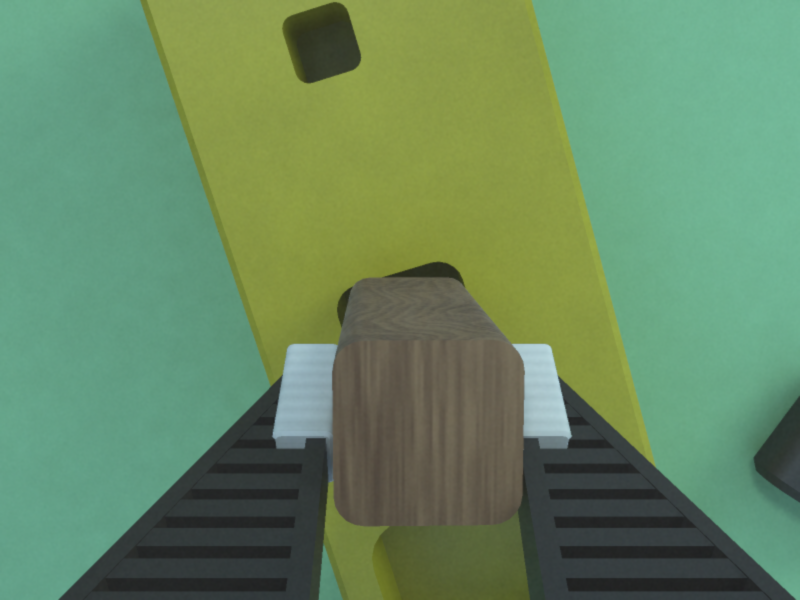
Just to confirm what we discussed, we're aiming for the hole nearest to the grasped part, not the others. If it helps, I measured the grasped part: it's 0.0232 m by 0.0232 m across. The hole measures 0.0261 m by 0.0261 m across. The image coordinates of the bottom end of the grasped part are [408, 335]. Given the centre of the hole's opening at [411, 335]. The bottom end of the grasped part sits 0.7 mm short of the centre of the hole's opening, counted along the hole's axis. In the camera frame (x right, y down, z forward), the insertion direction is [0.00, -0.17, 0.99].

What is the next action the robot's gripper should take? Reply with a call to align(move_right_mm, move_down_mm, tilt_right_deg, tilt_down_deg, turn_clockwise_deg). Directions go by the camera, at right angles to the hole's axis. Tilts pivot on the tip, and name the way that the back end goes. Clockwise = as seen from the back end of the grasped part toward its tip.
align(0.7, 0.2, -1, 2, -17)
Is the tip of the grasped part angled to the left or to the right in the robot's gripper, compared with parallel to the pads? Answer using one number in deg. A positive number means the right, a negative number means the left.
-1.4
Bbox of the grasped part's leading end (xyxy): [349, 277, 466, 391]
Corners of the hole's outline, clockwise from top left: [330, 292], [455, 255], [491, 377], [368, 413]
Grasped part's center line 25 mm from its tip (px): [413, 360]
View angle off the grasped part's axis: 10.2°
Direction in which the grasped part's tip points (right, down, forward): [-0.03, -0.14, 0.99]
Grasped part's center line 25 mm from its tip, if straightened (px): [409, 364]
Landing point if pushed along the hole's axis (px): [408, 334]
